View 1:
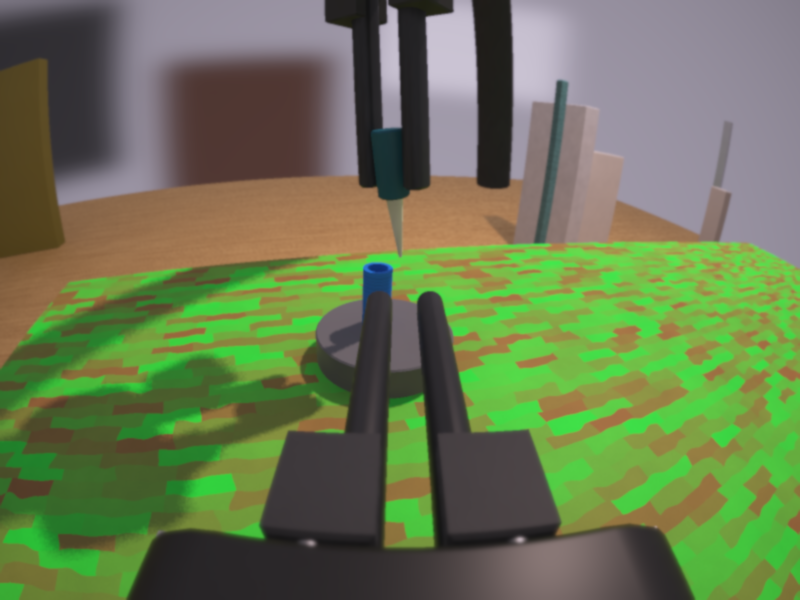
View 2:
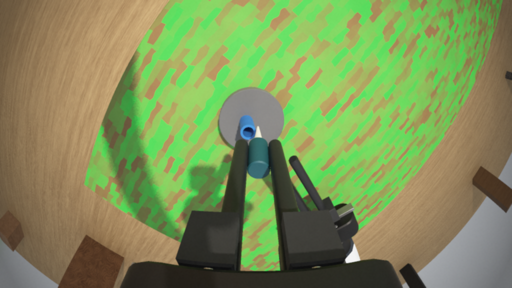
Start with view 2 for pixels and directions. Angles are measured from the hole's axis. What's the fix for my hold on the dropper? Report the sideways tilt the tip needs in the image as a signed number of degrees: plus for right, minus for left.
-7°
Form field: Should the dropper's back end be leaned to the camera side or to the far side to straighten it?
The back end should be leaned 6° to the camera side.
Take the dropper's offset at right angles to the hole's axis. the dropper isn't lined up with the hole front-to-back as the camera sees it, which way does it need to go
back, away from the camera
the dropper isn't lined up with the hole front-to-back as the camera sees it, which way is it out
forward, toward the camera
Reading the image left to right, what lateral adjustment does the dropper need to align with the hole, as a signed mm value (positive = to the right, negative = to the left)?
-11 mm
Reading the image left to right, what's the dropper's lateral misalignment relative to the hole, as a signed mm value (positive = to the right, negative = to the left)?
+11 mm
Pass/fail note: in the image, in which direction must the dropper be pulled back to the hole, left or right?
Left
